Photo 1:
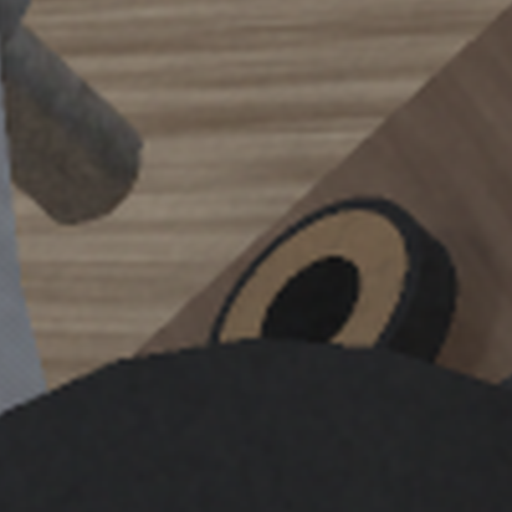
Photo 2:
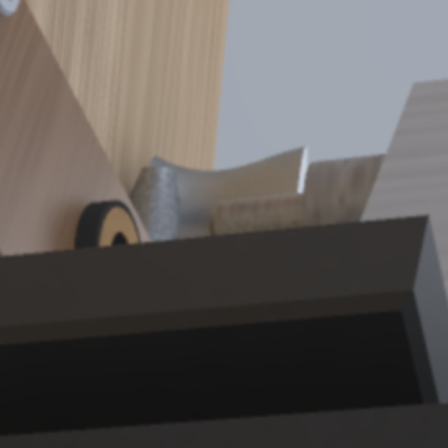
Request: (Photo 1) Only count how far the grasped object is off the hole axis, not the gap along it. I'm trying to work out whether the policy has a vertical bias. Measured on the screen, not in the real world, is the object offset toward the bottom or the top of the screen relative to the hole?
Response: Bottom

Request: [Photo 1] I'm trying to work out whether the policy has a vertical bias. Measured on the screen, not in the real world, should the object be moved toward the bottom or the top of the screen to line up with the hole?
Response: Top

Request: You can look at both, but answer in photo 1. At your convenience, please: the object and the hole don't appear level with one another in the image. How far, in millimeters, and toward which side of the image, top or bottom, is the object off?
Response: Toward the bottom, 2.1 mm

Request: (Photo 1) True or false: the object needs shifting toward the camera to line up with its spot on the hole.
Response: True

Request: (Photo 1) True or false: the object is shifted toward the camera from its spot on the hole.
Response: False

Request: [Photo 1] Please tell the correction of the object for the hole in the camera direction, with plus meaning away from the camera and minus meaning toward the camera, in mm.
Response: -1.2 mm
